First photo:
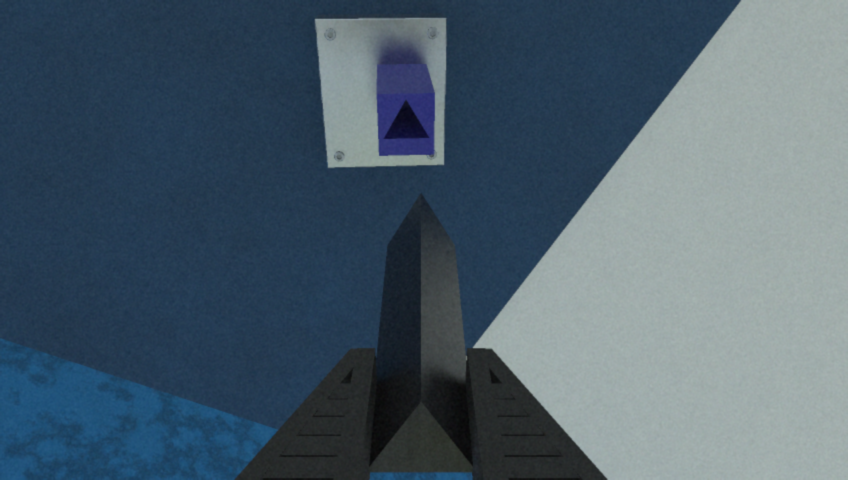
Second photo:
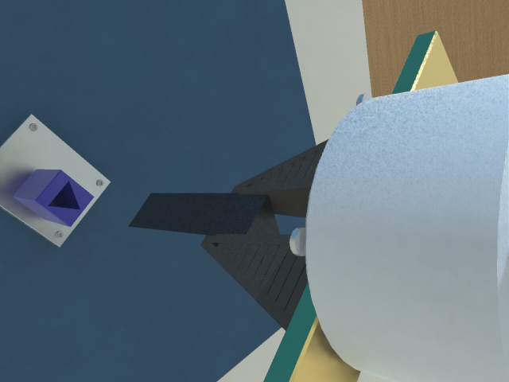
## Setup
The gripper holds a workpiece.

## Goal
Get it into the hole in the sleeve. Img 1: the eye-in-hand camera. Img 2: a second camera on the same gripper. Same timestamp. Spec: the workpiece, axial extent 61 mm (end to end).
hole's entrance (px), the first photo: [406, 125]
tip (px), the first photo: [421, 228]
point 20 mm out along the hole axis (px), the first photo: [408, 146]
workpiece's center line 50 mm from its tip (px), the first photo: [421, 389]
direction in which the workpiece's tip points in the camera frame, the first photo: [0.00, -0.49, 0.87]
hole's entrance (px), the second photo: [66, 198]
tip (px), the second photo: [147, 216]
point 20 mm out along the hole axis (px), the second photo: [81, 201]
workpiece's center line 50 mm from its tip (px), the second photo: [237, 222]
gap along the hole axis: 79 mm
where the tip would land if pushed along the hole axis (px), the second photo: [71, 203]
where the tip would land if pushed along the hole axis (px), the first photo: [406, 115]
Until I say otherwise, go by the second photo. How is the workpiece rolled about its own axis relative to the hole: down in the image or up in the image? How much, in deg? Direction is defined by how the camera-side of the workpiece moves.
0°
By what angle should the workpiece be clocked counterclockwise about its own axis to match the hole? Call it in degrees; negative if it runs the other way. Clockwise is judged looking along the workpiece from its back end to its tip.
0
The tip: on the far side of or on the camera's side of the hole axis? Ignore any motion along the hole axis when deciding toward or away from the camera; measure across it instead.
far side
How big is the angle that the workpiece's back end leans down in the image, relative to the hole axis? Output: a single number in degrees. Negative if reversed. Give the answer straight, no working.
-3
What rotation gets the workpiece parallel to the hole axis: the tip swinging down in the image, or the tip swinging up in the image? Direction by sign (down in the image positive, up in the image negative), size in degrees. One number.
-3
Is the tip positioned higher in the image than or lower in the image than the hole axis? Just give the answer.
lower
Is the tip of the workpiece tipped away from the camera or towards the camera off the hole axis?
towards
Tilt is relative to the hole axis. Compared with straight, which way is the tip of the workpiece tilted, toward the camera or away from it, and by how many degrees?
Toward the camera, 2°
